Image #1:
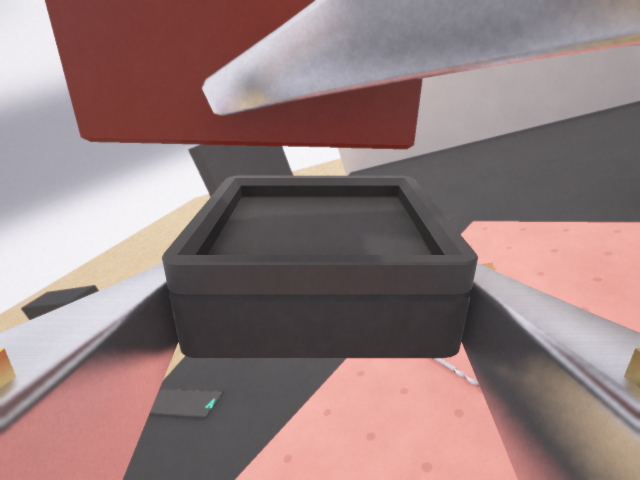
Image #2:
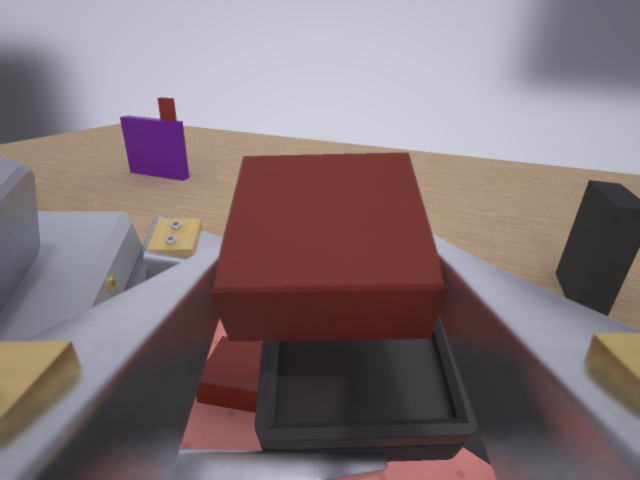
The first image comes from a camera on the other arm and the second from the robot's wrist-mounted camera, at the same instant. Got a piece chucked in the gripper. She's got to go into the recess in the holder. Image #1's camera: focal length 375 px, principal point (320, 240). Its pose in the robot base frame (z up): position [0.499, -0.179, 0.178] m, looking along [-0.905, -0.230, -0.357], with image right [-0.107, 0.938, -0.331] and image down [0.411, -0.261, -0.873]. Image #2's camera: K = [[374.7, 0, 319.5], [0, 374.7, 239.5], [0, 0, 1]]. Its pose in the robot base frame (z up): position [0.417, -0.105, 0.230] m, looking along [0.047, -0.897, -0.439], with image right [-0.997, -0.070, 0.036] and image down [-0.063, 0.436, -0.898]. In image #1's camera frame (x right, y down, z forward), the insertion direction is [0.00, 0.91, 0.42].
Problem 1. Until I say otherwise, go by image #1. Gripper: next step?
Move the piece 11 mm right and 9 mm farther from the camera. Then slide it straight in.
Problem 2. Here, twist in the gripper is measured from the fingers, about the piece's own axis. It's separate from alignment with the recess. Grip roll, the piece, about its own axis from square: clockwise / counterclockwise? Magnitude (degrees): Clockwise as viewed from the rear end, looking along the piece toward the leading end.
0°
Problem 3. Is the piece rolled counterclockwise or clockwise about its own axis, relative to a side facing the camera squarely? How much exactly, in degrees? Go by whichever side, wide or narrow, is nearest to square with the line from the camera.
Clockwise, 9°
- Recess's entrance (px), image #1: (320, 206)
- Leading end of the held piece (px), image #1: (270, 120)
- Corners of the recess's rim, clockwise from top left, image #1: (240, 179), (399, 179), (449, 250), (190, 250)
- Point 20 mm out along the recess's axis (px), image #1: (320, 125)
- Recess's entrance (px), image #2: (358, 335)
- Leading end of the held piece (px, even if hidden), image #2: (327, 265)
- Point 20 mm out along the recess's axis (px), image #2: (363, 297)
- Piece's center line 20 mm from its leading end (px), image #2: (326, 214)
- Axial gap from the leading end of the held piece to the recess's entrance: 22 mm
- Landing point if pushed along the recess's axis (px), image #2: (326, 308)
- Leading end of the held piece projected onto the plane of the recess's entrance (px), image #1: (276, 220)
